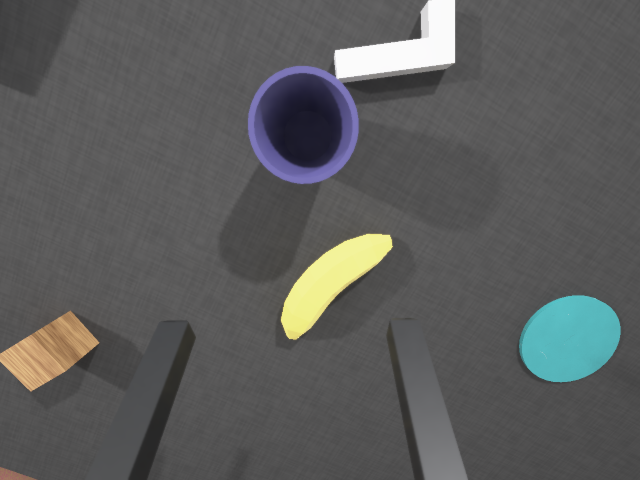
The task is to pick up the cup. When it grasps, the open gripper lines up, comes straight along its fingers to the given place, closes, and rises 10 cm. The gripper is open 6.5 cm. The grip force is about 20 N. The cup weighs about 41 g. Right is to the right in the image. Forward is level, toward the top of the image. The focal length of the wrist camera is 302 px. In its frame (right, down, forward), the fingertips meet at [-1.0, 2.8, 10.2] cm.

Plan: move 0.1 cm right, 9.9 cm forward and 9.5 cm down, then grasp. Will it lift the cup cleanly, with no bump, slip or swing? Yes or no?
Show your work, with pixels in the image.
Open fingertips: [244, 75] and [361, 74]
Their height above the table: 6.8 cm
Way in: clear.
The fingers overlap it by 0.7 cm from their tips.
They meet a corner or a slope.
That's too steep for friction to hold.
Answer: No

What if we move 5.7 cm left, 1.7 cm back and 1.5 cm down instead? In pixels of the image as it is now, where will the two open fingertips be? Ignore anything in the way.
[72, 343] and [235, 342]

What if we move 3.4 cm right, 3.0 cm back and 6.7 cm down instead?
[304, 309] and [416, 308]

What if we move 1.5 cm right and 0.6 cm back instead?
[241, 341] and [431, 339]

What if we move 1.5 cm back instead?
[198, 362] and [384, 360]

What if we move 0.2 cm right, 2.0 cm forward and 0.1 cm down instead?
[195, 267] and [397, 265]

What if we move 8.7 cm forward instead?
[157, 29] and [406, 27]

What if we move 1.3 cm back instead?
[197, 357] and [385, 355]
